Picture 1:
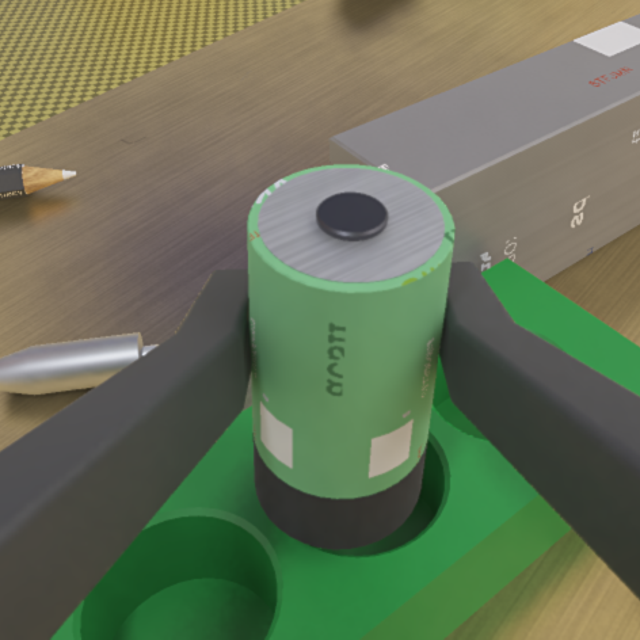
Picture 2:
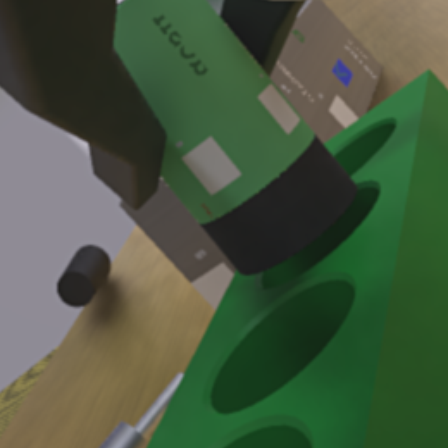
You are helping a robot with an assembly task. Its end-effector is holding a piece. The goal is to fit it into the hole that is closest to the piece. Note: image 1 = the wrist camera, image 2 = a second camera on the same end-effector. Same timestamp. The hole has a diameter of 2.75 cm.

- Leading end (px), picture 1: [338, 474]
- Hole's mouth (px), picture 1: [360, 474]
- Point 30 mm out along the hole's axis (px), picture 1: [357, 338]
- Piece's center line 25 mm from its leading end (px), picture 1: [344, 361]
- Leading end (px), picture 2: [297, 229]
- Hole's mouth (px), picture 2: [315, 233]
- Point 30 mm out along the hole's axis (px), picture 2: [205, 113]
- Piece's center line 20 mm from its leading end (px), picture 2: [227, 143]
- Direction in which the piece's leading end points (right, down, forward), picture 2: [0.63, 0.78, 0.00]
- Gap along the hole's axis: 3.7 mm
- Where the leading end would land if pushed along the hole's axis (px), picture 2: [311, 245]
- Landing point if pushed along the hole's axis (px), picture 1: [338, 489]
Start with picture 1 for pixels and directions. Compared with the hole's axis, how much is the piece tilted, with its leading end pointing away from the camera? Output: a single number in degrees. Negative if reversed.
+0.9
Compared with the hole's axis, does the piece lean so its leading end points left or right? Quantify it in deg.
3.3 degrees left
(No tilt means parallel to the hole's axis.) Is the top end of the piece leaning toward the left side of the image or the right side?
Right side
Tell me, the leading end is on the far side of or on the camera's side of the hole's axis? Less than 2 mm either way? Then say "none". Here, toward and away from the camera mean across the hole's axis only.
Camera's side
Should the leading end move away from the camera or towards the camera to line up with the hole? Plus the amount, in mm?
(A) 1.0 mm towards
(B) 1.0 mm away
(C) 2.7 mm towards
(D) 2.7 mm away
D
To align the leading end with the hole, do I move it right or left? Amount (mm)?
3.5 mm right
